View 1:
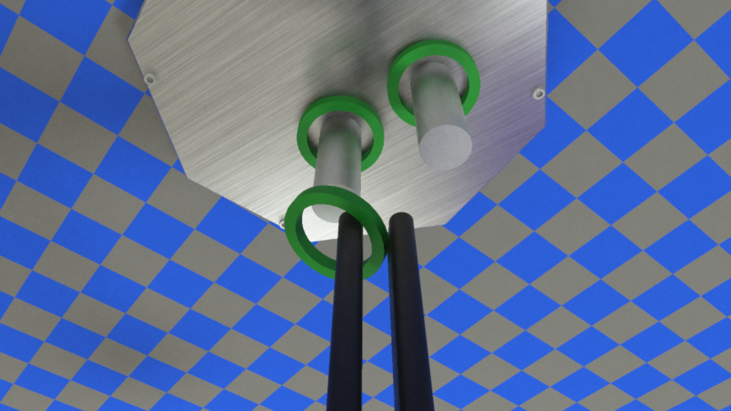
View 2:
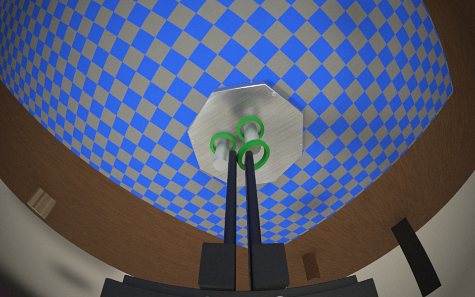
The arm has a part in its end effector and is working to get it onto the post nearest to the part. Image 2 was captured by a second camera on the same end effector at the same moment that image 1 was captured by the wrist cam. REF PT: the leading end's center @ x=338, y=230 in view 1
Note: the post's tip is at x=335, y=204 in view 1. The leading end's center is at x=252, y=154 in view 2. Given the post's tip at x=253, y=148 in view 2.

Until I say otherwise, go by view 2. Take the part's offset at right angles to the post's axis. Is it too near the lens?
Yes

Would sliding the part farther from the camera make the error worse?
No

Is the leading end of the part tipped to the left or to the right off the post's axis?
Left

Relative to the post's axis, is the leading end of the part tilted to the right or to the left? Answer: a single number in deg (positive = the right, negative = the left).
-21

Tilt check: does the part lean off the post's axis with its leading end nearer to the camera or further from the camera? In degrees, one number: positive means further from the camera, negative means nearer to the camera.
-5

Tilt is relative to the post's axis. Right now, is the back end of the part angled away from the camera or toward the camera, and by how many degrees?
Away from the camera, 5 degrees
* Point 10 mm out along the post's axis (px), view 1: x=334, y=223
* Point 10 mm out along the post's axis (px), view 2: x=253, y=153
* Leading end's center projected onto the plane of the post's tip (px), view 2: x=251, y=147
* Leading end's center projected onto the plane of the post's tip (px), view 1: x=340, y=205
